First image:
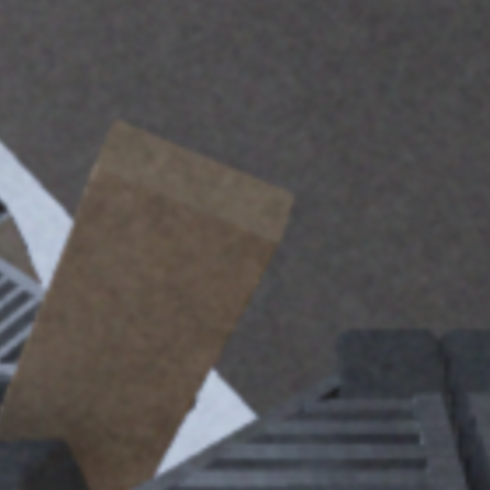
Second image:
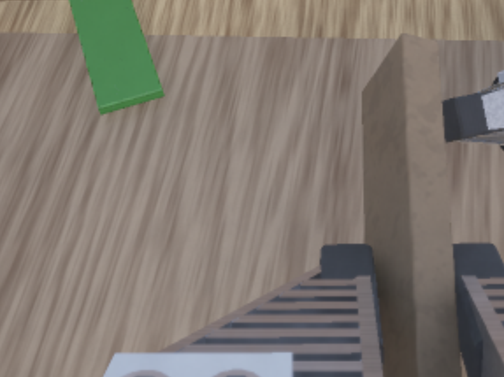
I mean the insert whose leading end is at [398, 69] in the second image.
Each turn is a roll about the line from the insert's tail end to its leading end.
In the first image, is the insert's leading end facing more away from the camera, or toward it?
toward

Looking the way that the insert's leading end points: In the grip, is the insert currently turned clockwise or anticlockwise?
clockwise
